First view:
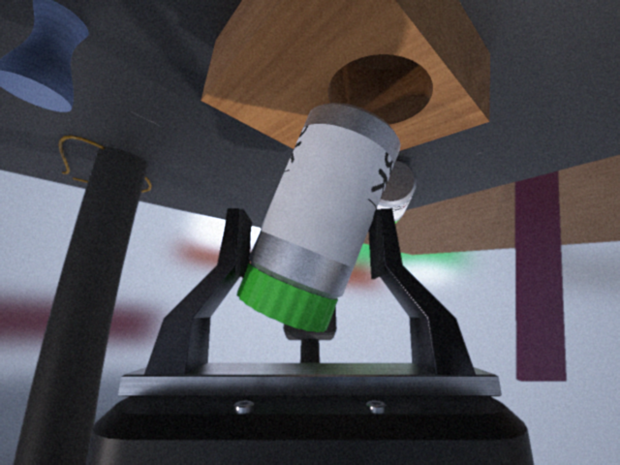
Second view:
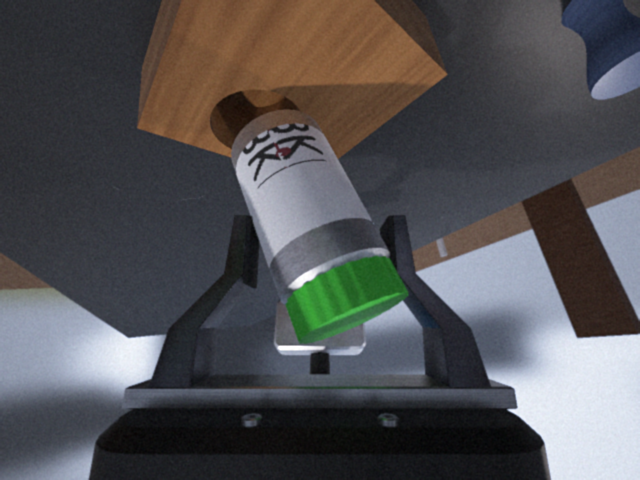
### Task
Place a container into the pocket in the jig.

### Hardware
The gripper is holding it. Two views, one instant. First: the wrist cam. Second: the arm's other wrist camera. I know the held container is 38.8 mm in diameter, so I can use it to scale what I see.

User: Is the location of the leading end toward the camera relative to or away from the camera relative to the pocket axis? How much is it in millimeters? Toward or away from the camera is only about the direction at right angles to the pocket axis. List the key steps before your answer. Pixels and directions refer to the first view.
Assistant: The first view: leading end at (354, 130), pocket at (378, 96)
The second view: leading end at (276, 147), pocket at (258, 126)
Let g be the gap along the axis, d the offset away from the first view's camera, and s the offset to the right in the first view
s ≈ -7.7 mm
In the first view it looks 12.6 mm out along the axis: 0.79 g + 0.62 d + 0.02 s = 12.6
In the second view it looks 8.1 mm out along the axis: 0.75 g - 0.63 d + 0.17 s = 8.1
Solving: g = 14.4 mm, d = 2.2 mm
Final answer: 2.2 mm away
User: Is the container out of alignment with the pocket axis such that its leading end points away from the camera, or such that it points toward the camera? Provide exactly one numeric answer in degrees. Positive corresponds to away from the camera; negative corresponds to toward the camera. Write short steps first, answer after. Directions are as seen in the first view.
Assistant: If it were straight, the container would be seen about 58° from end-on
It's seen about 64° from end-on
Its back end leans 64 - 58 = 6° away from the camera, so its leading end points toward the camera
Final answer: -6
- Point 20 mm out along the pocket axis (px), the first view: (373, 141)
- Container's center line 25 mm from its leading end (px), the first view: (331, 187)
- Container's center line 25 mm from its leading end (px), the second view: (297, 192)
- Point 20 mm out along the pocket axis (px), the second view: (261, 165)
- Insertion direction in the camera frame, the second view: [-0.14, -0.94, 0.33]
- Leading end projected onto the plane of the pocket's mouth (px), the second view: (273, 119)
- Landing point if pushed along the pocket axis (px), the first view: (358, 99)
